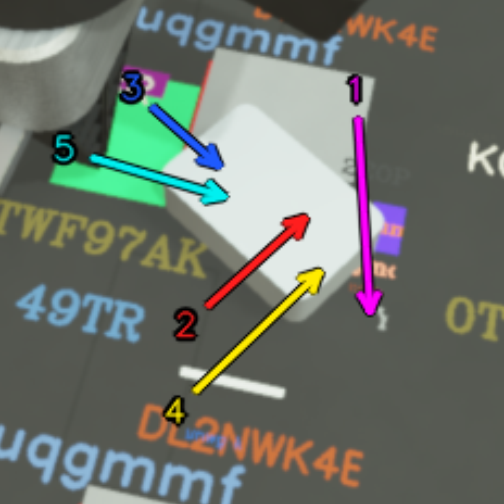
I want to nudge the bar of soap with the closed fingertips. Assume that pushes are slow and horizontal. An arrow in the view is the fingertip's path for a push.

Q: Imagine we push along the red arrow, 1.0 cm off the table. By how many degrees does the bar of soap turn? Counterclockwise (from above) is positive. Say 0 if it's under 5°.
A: 39
